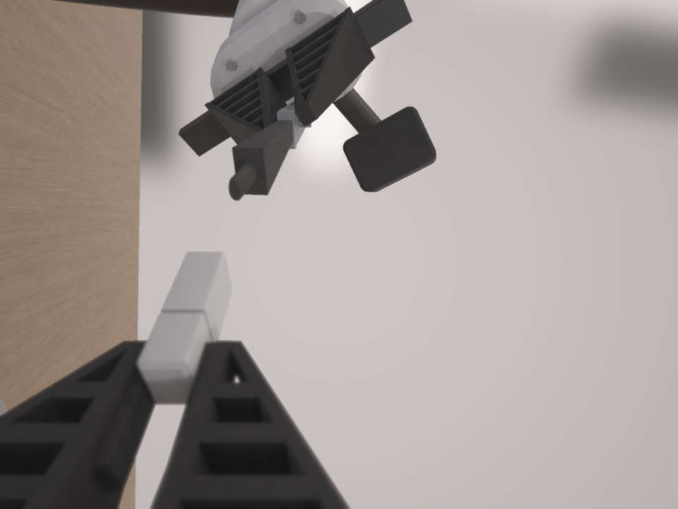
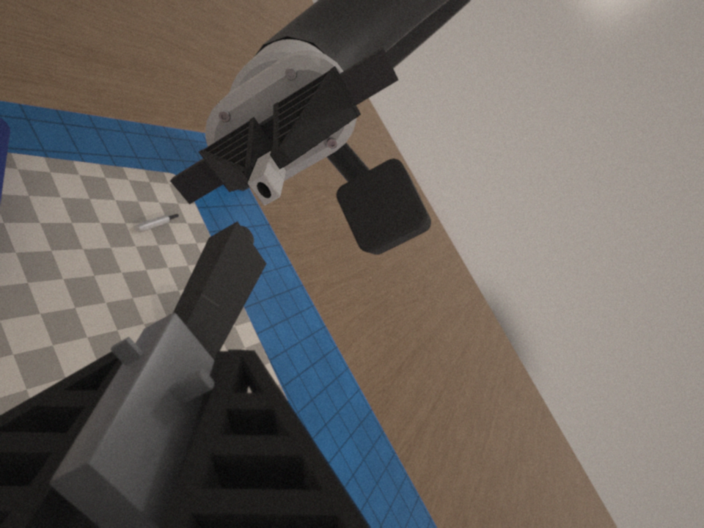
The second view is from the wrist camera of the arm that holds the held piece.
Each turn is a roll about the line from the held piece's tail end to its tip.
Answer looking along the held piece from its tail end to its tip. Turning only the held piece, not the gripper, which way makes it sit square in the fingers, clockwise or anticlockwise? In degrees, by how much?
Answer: Clockwise, 30 deg

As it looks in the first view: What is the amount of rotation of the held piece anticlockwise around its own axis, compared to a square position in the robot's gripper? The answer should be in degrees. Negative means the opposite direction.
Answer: -30

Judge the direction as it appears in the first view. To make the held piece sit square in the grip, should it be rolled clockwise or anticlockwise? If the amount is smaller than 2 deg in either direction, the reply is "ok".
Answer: Anticlockwise

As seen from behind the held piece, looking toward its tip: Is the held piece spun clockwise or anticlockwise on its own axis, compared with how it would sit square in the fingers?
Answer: Anticlockwise
